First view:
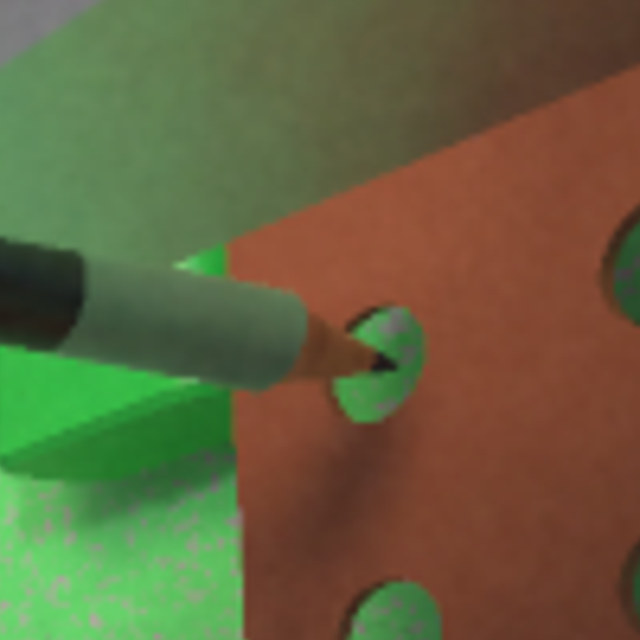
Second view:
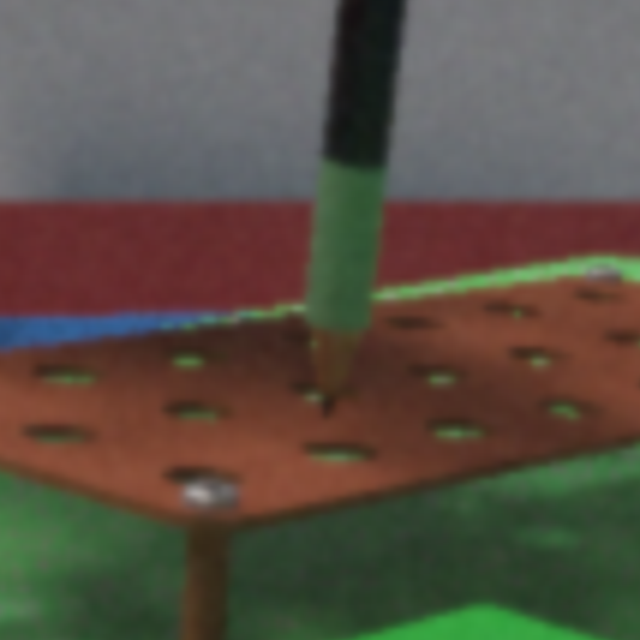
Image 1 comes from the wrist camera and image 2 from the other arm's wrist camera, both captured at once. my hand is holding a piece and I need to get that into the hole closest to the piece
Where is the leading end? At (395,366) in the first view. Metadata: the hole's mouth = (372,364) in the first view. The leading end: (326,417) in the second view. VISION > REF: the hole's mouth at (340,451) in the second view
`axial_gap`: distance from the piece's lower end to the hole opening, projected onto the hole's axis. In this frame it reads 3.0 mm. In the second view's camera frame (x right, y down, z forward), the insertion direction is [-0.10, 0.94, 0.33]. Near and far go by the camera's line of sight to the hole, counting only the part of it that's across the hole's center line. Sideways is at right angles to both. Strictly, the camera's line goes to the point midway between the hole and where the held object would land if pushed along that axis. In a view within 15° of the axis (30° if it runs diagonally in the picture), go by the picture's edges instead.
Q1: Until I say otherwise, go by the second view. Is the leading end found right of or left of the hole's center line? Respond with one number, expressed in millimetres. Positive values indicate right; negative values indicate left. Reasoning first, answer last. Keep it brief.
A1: Leading end at (326,417), hole at (340,451)
Gap along the axis ≈ 3.0 mm
Pushed straight in, it lands at (324,441)
Its miss has a component of 16.2 px left
Scale that way ≈ 8.19 px/mm
Offset = 16.2 / 8.19 = 2.0 mm
Answer: -2.0
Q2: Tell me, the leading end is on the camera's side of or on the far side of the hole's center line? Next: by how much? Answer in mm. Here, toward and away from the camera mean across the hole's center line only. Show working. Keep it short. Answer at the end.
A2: The second view: leading end at (326,417), hole at (340,451)
The first view: leading end at (395,366), hole at (372,364)
Let g be the gap along the axis, d the offset away from the second view's camera, and s the offset to the right in the second view
s ≈ -2.0 mm
In the second view it looks 4.0 mm out along the axis: 0.97 g + 0.24 d = 4.0
In the first view it looks -1.7 mm out along the axis: 0.64 g - 0.71 d + 0.3 s = -1.7
Solving: g = 3.1 mm, d = 4.3 mm
Answer: Far side, 4.3 mm
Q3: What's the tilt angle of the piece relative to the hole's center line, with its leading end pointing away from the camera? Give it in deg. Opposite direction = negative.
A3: 8
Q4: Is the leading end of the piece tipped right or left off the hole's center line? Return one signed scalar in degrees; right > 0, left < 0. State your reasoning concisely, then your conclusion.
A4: Leading end at (326,417)
30 mm back along its center line: (352,180)
If it were straight, that would be at (343,171)
The difference has a component of 9.6 px right
At about 8.47 px/mm, that's 9.6 / 8.47 = 1.1 mm
Its rear end leans asin(1.1 / 30) = 2° that way, so its leading end points left
Answer: -2
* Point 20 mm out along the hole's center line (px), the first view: (199,336)
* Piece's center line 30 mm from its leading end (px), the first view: (83,305)
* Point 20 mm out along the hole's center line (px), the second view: (351,288)
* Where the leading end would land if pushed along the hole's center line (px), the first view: (420,370)
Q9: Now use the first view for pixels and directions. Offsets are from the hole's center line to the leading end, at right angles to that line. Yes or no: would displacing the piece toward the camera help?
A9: No
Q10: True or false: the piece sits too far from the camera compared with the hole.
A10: False
